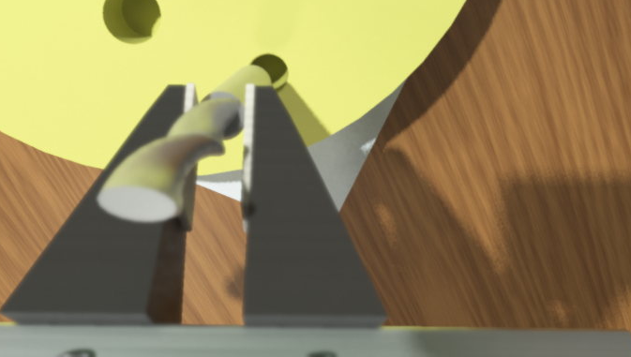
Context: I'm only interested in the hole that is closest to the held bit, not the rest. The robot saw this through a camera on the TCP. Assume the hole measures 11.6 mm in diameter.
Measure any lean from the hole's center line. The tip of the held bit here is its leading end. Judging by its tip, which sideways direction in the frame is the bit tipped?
Right
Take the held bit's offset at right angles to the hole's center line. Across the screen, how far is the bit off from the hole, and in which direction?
4 mm to the left
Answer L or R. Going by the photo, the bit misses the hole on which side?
L
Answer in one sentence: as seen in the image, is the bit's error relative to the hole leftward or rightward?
Its error is leftward.
